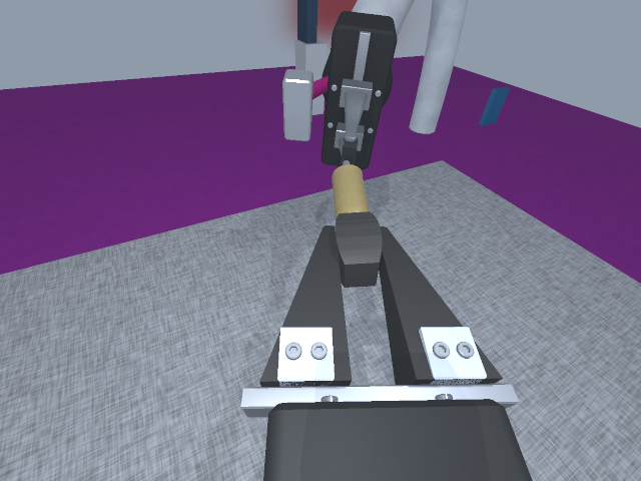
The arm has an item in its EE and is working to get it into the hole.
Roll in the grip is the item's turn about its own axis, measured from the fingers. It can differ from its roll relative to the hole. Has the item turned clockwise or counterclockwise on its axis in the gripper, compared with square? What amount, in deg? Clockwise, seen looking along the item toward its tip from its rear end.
7° counterclockwise
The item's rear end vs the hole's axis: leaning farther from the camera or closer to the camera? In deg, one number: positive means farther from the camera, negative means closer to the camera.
3
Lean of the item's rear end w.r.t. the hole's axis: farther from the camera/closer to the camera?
Farther
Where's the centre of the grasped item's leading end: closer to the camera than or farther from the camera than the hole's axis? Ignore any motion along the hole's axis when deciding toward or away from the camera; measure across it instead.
Closer
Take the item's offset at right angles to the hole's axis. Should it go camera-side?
No.
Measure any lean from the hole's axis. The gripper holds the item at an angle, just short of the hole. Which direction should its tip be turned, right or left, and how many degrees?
Right, 9 degrees
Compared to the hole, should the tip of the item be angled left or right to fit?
Right.
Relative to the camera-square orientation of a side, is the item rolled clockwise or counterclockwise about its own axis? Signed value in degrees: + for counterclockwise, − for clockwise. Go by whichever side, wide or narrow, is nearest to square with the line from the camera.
-7
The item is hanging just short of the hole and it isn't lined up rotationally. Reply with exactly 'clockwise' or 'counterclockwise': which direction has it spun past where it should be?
counterclockwise
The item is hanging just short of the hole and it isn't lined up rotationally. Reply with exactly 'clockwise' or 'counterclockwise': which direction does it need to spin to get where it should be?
clockwise
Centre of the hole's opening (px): [347, 166]
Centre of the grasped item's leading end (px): [346, 170]
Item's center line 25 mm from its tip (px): [350, 198]
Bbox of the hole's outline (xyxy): [343, 156, 351, 175]
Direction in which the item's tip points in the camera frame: [-0.03, -0.76, 0.65]
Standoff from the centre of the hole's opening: 28.8 mm
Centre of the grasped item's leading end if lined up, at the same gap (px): [344, 191]
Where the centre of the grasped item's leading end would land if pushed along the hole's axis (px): [349, 146]
